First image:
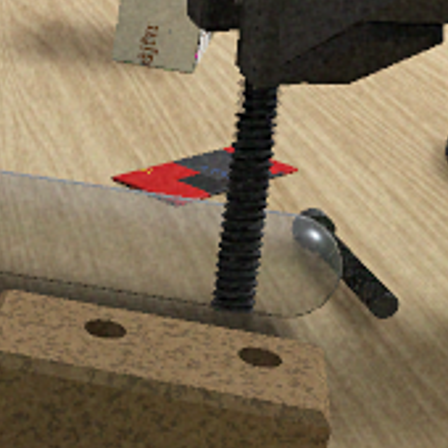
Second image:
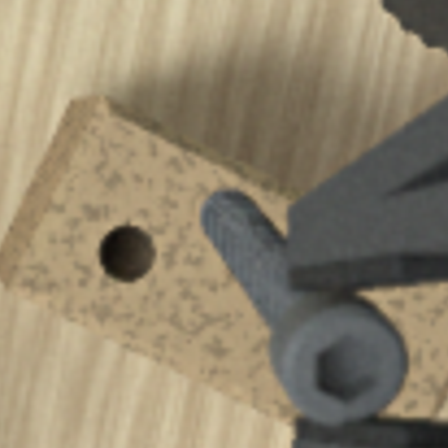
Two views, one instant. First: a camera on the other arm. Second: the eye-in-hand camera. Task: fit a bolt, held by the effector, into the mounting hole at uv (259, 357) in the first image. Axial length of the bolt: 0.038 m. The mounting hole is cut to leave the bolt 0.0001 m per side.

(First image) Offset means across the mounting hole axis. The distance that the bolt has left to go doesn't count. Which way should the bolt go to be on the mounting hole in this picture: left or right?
right
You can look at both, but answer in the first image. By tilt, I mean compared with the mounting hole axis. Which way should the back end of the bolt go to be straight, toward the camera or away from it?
Toward the camera, by 10.1°.
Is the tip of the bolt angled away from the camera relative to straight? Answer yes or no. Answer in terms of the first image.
no
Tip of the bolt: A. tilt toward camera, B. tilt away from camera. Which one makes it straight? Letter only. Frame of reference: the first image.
B
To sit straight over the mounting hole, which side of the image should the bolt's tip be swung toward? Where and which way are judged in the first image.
Left
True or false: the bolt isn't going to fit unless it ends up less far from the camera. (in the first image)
False
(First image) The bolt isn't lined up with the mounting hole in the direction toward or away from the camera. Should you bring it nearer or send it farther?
Farther
